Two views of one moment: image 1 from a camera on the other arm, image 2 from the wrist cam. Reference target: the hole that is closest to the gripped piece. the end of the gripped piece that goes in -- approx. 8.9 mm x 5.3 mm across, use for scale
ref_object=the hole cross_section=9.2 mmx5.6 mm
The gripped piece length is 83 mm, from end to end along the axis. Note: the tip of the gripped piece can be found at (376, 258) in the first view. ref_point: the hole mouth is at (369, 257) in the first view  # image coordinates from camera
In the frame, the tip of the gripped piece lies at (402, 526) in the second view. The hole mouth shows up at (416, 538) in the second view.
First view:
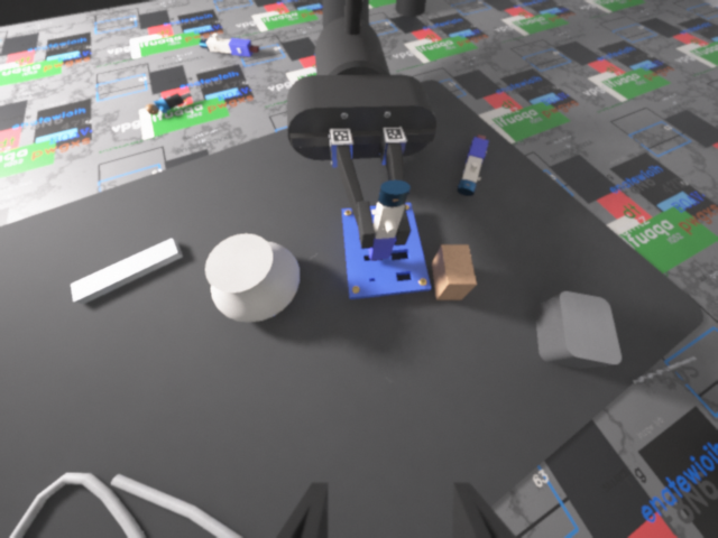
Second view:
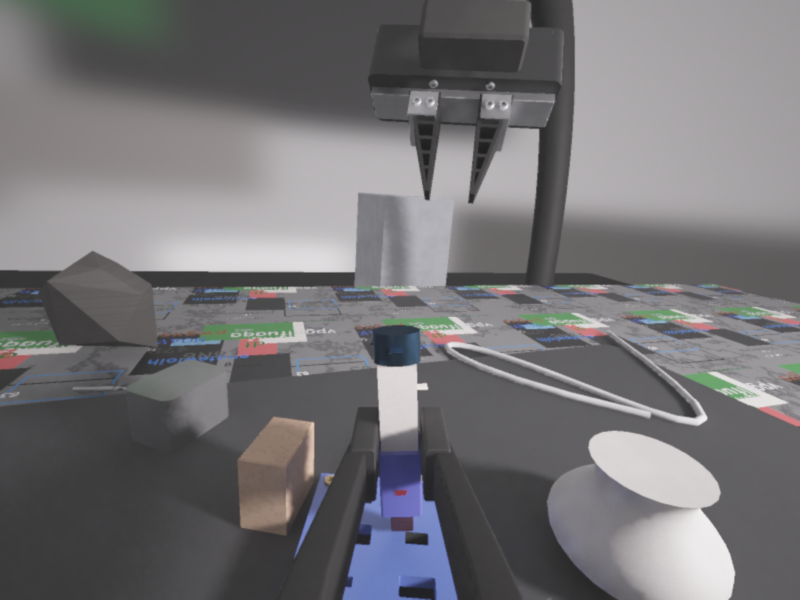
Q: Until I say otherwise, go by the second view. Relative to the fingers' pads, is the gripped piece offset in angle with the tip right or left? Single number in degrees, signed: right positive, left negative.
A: +2
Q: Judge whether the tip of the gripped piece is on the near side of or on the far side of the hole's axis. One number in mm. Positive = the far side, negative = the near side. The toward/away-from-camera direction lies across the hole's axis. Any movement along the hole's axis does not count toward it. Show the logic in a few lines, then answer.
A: The second view: tip at (402, 526), hole at (416, 538)
The first view: tip at (376, 258), hole at (369, 257)
Let g be the gap along the axis, d the offset away from the second view's camera, and s the offset to the right in the second view
s ≈ -6.1 mm
In the second view it looks 3.4 mm out along the axis: 0.69 g + 0.73 d + 0.02 s = 3.4
In the first view it looks -0.2 mm out along the axis: 0.45 g - 0.89 d - 0.05 s = -0.2
Solving: g = 2.9 mm, d = 2.1 mm
=> +2.1
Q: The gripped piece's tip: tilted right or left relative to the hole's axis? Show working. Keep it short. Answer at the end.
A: Tip at (402, 526)
50 mm back along its center line: (398, 415)
If it were straight, that would be at (411, 415)
The difference has a component of 13.0 px left
At about 2.75 px/mm, that's 13.0 / 2.75 = 4.7 mm
Its upper end leans asin(4.7 / 50) = 5° that way, so its tip points right
=> right
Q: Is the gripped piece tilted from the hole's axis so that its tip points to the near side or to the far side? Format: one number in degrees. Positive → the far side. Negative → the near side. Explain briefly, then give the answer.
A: If it were straight, the gripped piece would be seen about 44° from end-on
It's seen about 44° from end-on
Its upper end leans 44 - 44 = 0°
=> 0
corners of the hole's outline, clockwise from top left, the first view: (363, 255), (374, 254), (375, 260), (364, 261)
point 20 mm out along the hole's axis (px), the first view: (369, 246)
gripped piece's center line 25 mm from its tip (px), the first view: (381, 242)
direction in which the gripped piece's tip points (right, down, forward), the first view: [-0.10, 0.48, 0.87]
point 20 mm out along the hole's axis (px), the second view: (420, 496)
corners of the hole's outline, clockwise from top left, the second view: (405, 531), (428, 533), (428, 545), (404, 543)
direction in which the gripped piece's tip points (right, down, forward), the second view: [0.03, 0.96, 0.27]
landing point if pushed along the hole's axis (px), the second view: (401, 532)
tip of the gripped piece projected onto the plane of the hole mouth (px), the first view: (376, 259)
